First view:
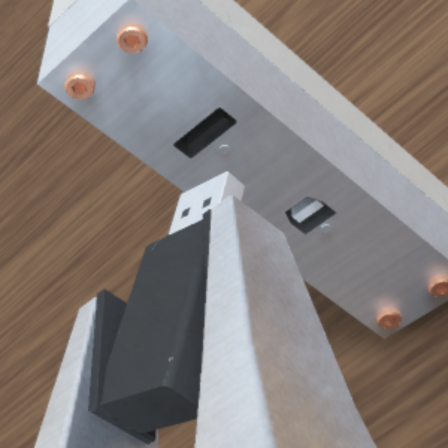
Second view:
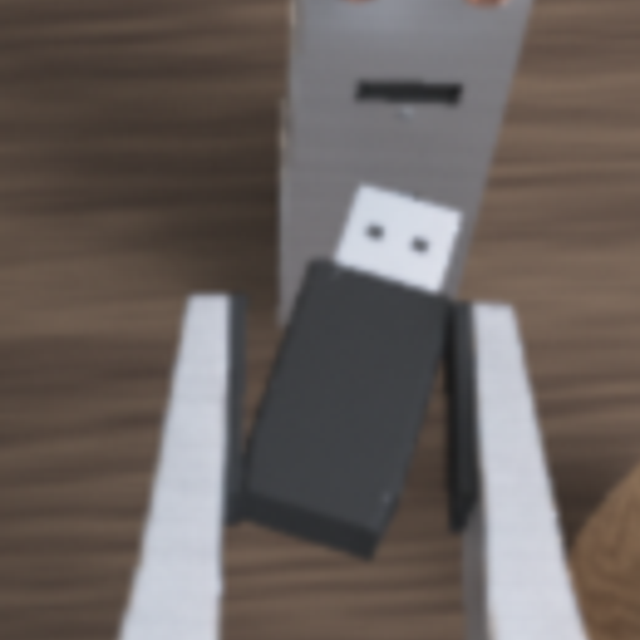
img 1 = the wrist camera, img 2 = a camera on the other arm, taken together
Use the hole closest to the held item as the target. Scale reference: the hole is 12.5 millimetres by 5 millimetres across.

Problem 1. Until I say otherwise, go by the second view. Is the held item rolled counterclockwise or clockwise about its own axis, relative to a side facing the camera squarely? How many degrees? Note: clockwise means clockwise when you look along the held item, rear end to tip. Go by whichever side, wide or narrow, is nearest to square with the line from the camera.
Counterclockwise, 4°
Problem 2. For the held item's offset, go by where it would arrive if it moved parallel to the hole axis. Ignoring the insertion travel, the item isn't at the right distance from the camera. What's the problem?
It's too far from the camera.
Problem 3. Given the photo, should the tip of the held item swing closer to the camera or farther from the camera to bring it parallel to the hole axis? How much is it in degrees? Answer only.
Closer, 6°
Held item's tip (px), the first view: (212, 189)
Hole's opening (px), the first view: (204, 133)
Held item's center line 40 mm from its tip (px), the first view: (153, 406)
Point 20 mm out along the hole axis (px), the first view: (209, 207)
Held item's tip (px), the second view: (408, 207)
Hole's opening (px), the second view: (408, 92)
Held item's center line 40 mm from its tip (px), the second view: (307, 520)
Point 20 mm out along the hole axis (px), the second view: (409, 245)
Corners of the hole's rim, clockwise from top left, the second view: (357, 79), (463, 84), (458, 105), (354, 100)
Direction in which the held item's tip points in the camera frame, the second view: [0.30, -0.76, 0.58]
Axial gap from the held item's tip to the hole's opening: 14.7 mm
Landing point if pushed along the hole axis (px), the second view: (407, 97)
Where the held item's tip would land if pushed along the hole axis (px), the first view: (209, 136)
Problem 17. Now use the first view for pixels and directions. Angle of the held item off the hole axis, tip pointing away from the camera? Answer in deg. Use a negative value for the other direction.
-8
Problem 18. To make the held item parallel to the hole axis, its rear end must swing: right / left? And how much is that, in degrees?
Right, 15°
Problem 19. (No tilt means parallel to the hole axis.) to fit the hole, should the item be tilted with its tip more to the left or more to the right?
left
